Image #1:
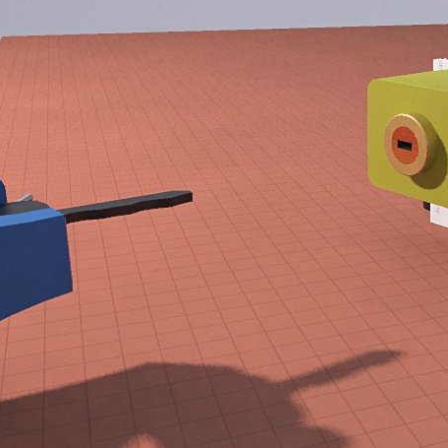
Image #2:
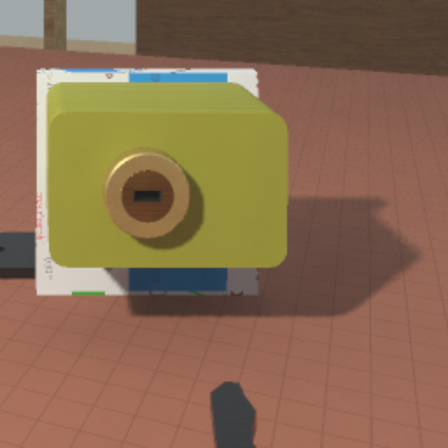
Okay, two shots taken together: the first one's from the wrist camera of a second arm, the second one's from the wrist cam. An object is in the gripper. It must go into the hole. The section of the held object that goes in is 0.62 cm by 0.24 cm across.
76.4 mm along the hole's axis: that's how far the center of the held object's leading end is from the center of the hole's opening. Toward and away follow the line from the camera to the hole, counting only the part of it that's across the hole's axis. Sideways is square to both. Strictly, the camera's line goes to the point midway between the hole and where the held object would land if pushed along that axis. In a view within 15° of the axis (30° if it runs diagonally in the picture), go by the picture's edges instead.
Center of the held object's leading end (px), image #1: (191, 195)
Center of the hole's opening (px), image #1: (404, 145)
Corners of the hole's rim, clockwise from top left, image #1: (397, 139), (412, 143), (411, 151), (397, 147)
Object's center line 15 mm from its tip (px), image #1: (131, 206)
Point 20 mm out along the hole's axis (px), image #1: (357, 156)
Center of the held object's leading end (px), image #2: (232, 390)
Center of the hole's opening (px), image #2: (147, 196)
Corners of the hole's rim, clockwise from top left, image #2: (133, 190), (161, 190), (161, 201), (133, 201)
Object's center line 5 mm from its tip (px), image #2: (235, 412)
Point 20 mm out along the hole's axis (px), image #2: (161, 229)
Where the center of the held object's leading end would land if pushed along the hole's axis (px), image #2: (150, 197)
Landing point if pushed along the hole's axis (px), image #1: (406, 146)
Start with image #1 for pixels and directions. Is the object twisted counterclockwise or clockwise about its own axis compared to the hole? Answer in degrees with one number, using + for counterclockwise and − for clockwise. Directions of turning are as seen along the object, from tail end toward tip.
+0.1
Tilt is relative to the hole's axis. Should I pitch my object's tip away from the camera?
Yes.
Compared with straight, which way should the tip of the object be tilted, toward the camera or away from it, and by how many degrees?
Away from the camera, 8.2°
